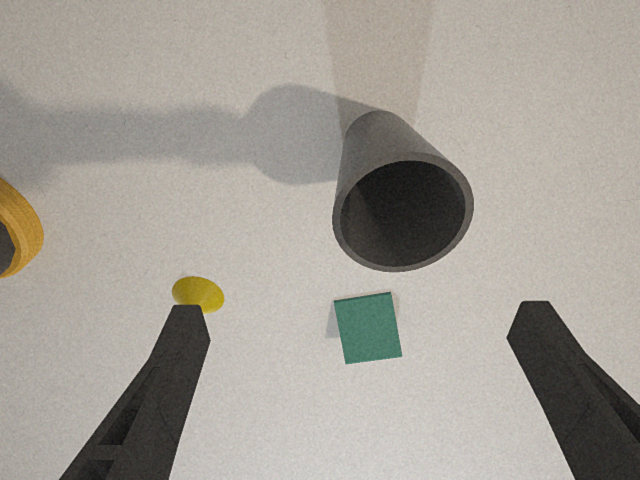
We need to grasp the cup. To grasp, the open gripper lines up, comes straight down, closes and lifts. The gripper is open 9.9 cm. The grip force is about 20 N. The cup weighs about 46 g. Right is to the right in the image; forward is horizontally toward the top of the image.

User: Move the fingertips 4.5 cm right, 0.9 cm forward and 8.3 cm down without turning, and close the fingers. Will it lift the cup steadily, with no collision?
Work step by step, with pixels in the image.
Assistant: Open fingertips: (337, 184) and (538, 181)
Their height above the table: 5.7 cm
Way in: a finger hits the cup at (336, 232).
Answer: No

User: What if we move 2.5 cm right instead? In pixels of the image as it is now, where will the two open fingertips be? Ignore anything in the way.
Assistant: (283, 323) and (590, 320)

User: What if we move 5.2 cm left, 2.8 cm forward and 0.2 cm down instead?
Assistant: (11, 250) and (355, 245)

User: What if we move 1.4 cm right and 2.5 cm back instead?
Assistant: (256, 369) and (530, 367)

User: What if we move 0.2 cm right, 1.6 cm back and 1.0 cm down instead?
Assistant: (226, 331) and (492, 329)

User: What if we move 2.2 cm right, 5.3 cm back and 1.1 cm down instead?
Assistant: (284, 388) and (514, 387)

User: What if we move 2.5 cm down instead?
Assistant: (223, 273) and (484, 270)

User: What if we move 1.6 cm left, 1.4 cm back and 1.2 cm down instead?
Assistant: (180, 324) and (444, 321)

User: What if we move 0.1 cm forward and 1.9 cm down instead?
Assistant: (219, 281) and (490, 278)
